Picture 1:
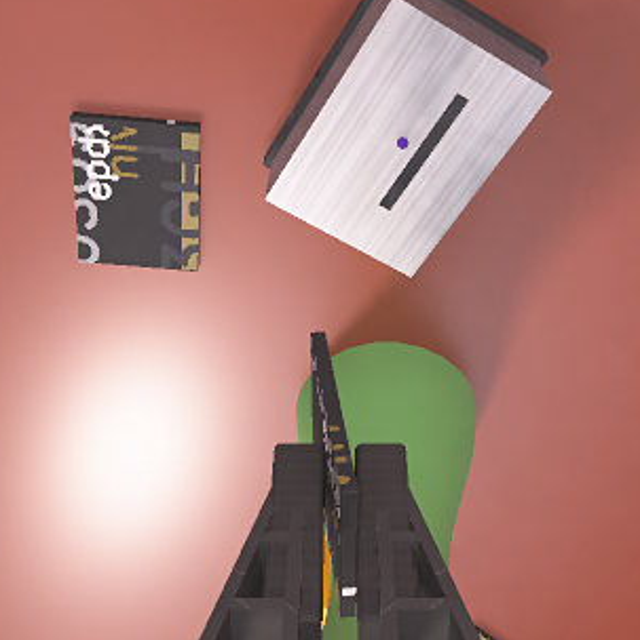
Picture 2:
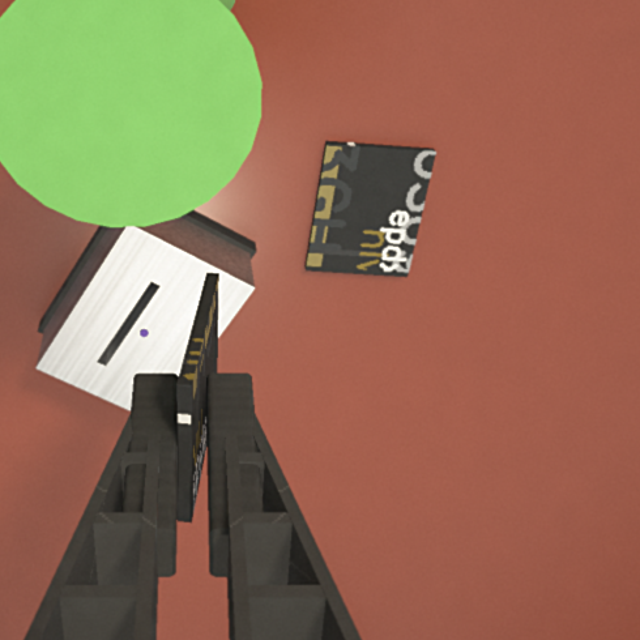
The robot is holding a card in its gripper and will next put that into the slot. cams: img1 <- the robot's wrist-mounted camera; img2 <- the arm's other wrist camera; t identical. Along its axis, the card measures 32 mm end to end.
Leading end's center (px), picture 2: [212, 334]
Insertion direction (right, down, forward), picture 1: [0.02, -0.54, 0.84]
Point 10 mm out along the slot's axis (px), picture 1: [425, 180]
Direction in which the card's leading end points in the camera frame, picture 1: [-0.14, -0.57, 0.81]
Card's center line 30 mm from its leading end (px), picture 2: [186, 447]
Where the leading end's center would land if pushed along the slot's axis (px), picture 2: [205, 230]
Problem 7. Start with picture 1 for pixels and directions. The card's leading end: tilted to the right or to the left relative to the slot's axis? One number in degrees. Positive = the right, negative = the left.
-9
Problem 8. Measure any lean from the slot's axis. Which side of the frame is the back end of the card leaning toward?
Right
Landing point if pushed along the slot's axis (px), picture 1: [326, 267]
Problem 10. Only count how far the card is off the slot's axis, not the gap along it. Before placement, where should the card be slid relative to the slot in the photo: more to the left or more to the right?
It should be slid more to the right.
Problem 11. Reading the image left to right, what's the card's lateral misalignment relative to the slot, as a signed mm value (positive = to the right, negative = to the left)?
-17.2 mm
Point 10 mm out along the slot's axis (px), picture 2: [125, 352]
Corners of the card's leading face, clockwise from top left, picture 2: [206, 271], [219, 272], [217, 393], [205, 392]
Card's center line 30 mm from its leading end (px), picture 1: [347, 546]
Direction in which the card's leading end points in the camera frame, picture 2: [0.14, -0.43, 0.89]
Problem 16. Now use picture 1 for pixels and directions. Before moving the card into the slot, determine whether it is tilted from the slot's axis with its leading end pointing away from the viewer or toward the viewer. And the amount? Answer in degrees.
Toward, 3°
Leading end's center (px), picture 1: [318, 393]
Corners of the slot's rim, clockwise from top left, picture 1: [457, 92], [469, 100], [389, 211], [378, 204]
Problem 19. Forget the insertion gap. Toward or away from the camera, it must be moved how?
Toward the camera
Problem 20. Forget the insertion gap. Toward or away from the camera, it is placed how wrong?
Too far away from the camera
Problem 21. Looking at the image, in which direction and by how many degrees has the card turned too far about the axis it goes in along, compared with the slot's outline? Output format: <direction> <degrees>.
counterclockwise 31
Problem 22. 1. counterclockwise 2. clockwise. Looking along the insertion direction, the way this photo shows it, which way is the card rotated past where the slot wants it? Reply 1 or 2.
1
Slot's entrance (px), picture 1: [422, 154]
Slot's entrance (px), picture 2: [127, 324]
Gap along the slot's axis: 36.7 mm
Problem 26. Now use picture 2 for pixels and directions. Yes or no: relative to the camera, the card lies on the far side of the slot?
No
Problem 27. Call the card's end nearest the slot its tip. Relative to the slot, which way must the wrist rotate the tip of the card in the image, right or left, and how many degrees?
Left, 9 degrees
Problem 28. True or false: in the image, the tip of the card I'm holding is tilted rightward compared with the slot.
True
